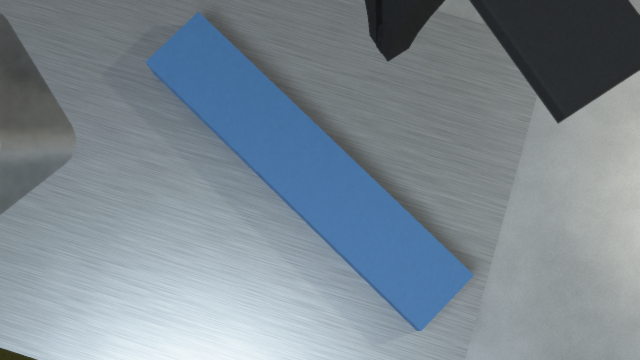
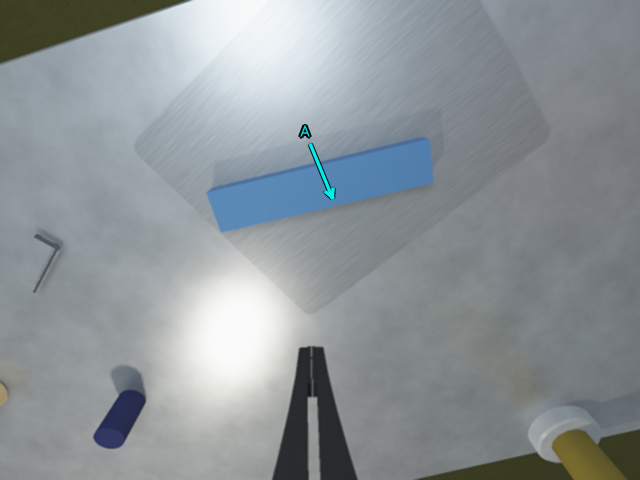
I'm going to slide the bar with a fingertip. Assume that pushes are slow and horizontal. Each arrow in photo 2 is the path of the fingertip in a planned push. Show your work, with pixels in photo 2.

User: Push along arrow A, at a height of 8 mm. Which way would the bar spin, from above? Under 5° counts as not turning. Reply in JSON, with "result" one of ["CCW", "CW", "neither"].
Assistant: Center of mass: (320, 185)
Path: (310, 144) to (332, 197)
Looking along the push, its line passes 6 mm left of the center of mass.
Pushing on the left turns it clockwise.
Answer: {"result": "CW"}
